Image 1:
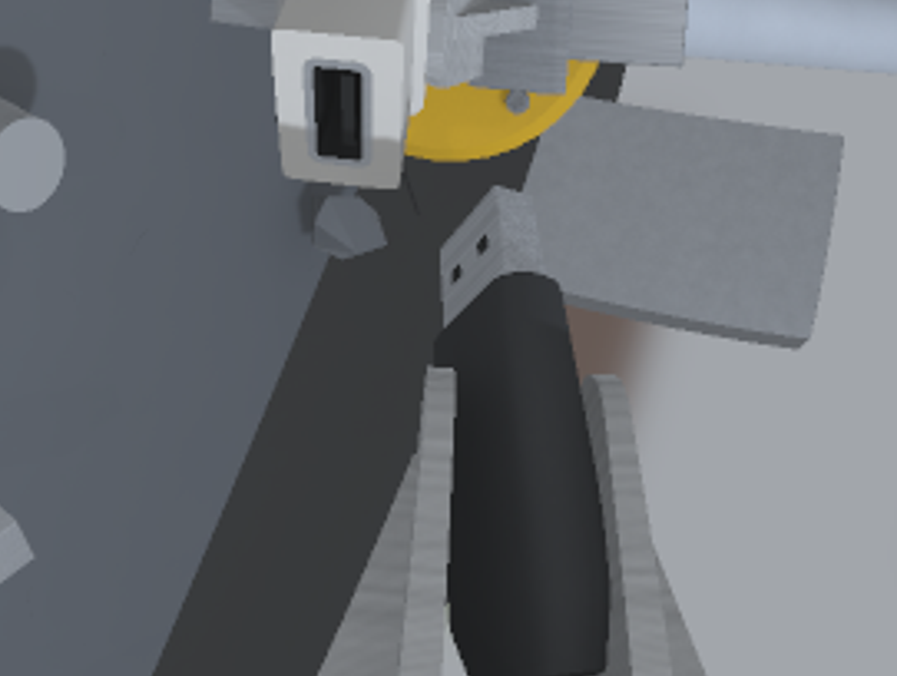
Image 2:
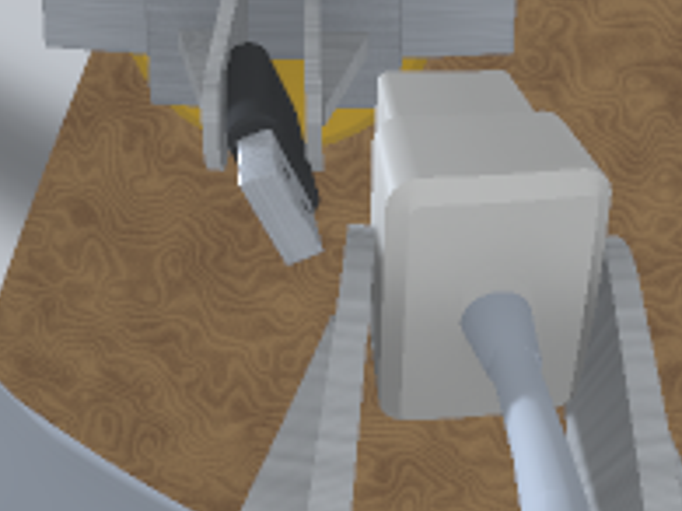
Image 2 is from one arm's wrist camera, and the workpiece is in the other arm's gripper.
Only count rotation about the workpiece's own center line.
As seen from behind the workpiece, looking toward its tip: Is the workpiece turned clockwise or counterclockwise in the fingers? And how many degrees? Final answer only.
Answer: clockwise, 24°
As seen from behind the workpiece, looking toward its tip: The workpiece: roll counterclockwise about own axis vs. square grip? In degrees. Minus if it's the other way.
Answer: -24
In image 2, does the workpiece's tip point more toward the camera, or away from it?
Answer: toward
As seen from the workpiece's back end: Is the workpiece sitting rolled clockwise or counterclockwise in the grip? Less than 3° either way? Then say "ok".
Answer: clockwise
